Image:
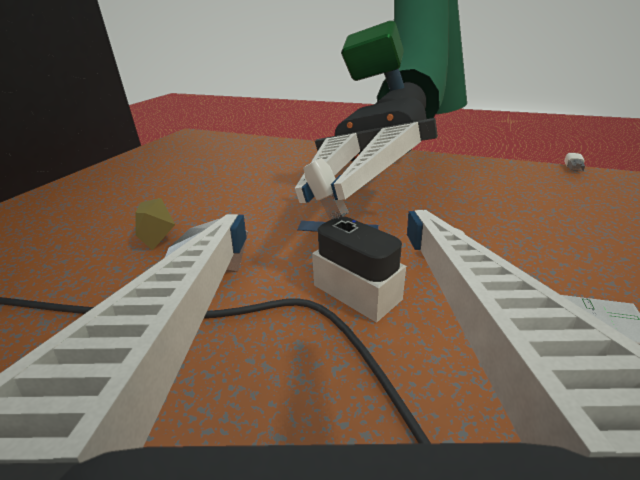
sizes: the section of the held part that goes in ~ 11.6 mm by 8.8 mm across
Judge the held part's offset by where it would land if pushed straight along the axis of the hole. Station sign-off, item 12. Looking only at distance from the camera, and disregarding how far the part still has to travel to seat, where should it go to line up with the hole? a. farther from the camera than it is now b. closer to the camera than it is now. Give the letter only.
b

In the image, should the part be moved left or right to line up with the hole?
Right

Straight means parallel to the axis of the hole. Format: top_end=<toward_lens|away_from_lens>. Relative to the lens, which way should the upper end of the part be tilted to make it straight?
top_end=toward_lens

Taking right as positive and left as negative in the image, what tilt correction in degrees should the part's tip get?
-25.9°

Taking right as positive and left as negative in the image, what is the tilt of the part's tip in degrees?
25.9°
